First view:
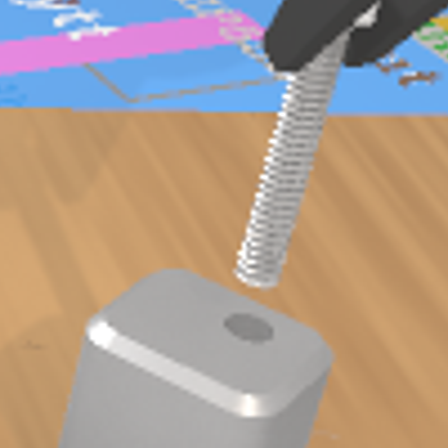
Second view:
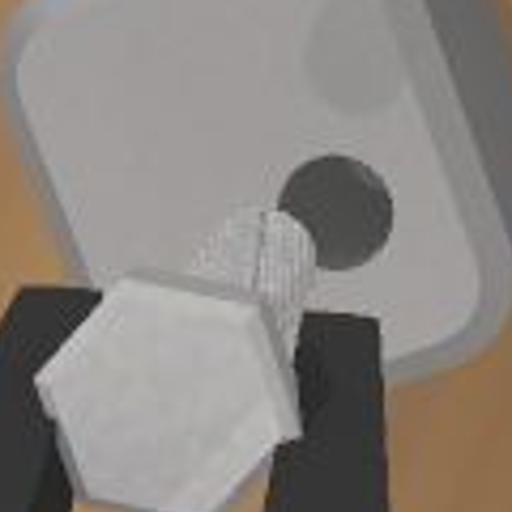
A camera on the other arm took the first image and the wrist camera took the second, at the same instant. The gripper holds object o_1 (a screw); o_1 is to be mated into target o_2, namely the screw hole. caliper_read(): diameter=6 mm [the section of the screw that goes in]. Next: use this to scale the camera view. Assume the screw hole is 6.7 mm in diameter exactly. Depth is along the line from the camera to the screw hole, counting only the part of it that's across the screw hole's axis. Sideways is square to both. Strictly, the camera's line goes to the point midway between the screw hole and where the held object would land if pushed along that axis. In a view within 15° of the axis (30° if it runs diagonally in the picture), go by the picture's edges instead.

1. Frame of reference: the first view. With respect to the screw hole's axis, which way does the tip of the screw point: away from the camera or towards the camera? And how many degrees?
Towards, 6°
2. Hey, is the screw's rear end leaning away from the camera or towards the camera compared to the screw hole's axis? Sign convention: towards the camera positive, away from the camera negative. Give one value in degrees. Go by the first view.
-6
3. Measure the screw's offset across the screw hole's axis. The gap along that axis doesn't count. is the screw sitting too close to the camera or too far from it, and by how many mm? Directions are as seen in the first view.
too close to the camera, 2.6 mm
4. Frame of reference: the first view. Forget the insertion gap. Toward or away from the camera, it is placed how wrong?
Too much toward the camera
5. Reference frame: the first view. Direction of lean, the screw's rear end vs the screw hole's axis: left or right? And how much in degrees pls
0°
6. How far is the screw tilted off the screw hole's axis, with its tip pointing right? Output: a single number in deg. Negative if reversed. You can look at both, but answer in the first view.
0
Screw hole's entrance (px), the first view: (249, 327)
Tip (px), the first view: (256, 278)
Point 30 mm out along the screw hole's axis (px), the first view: (303, 135)
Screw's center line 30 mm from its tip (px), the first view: (315, 70)
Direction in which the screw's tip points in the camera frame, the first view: [-0.14, 0.89, 0.43]
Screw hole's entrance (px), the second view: (335, 213)
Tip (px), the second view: (263, 260)
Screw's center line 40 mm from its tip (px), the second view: (174, 396)
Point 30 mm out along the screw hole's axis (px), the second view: (244, 325)
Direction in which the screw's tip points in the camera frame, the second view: [0.08, -0.26, 0.96]
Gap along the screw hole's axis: 9.3 mm
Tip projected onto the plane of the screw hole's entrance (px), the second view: (290, 229)
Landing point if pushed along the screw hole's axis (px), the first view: (240, 335)
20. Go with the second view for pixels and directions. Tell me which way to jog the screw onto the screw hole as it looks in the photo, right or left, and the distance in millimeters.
Right, 2.6 millimeters
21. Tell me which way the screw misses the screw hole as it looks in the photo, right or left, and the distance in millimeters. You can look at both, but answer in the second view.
Left, 2.6 millimeters
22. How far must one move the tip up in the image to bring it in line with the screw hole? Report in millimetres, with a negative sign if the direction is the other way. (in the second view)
1.0
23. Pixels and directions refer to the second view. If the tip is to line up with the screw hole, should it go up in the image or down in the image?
Up
